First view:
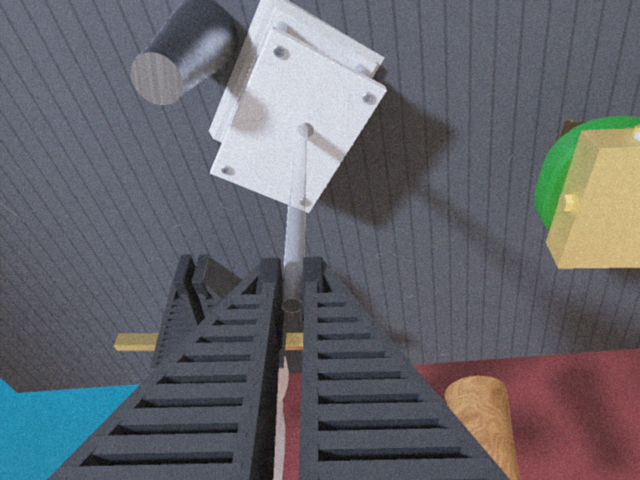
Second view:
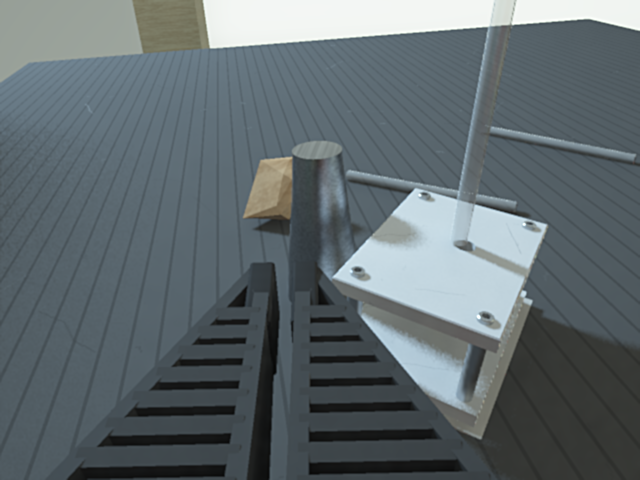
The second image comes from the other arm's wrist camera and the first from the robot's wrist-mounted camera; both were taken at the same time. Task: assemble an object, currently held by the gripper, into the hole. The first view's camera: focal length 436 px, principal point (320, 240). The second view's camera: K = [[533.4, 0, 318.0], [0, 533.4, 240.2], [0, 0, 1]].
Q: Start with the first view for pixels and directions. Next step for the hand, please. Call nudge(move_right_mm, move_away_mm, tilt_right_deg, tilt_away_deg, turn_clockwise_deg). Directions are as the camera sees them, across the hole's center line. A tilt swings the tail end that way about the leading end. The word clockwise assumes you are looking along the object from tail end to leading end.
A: nudge(2.2, 1.2, 1, 0, 0)
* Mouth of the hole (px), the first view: (306, 130)
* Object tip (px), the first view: (300, 128)
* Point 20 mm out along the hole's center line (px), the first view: (306, 154)
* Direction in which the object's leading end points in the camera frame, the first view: [-0.01, -0.65, 0.76]
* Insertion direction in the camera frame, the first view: [-0.03, -0.65, 0.76]
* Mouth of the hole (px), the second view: (465, 245)
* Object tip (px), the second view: (458, 241)
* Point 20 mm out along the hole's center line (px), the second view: (477, 190)
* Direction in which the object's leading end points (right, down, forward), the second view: [-0.02, 0.84, 0.55]
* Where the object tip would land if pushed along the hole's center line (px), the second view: (458, 243)
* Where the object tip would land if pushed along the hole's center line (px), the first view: (300, 127)
